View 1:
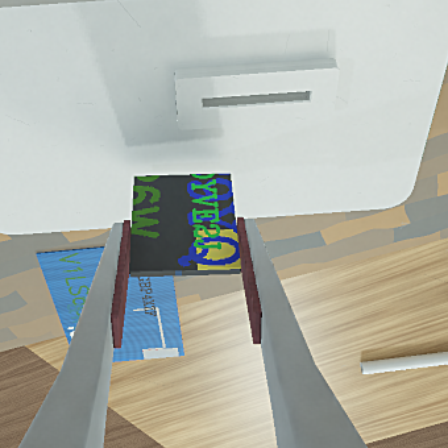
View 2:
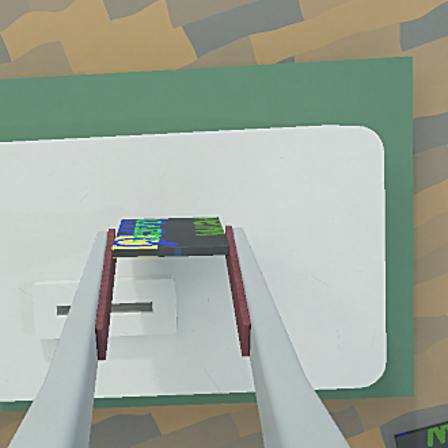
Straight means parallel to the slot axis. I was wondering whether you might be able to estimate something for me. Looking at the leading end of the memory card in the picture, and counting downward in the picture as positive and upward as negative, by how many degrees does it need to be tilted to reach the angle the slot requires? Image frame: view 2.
+3°

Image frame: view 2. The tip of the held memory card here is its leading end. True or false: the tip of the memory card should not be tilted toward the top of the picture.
True

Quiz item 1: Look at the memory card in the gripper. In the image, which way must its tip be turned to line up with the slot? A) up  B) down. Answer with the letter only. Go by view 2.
B

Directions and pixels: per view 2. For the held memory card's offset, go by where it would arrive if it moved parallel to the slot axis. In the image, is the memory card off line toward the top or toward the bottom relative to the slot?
Toward the top

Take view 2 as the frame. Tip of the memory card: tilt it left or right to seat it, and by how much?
Right by 2°

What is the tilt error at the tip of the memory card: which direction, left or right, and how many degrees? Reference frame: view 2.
Left, 2°

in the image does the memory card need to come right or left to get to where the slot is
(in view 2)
left

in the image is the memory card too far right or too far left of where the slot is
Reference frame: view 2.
too far right

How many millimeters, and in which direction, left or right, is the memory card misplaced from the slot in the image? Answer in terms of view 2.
17 mm, right
